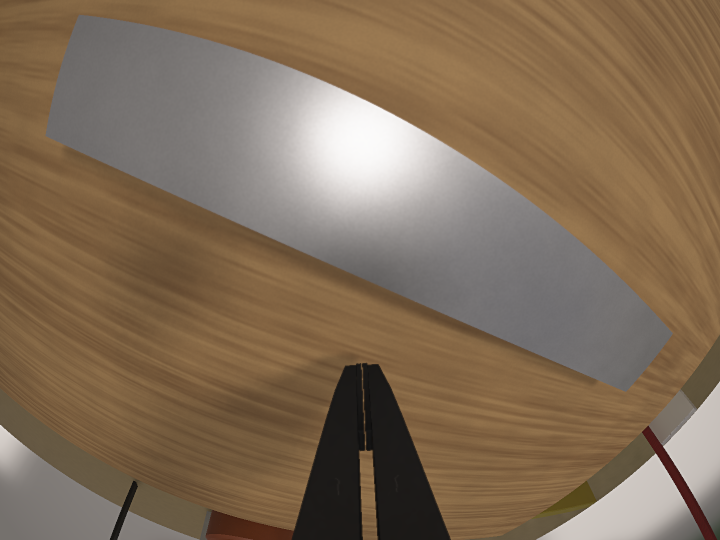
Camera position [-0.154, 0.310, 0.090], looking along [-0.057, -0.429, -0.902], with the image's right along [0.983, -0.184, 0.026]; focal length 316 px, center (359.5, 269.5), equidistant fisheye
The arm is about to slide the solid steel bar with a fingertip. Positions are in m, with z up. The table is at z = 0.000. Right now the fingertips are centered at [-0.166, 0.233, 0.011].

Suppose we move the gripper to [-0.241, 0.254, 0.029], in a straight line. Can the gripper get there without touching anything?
Yes

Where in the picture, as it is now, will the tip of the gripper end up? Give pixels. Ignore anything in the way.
[135, 382]

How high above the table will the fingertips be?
0.029 m

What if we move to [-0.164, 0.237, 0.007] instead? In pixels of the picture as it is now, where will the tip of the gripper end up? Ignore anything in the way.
[365, 357]

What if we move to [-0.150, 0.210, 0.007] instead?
[410, 399]
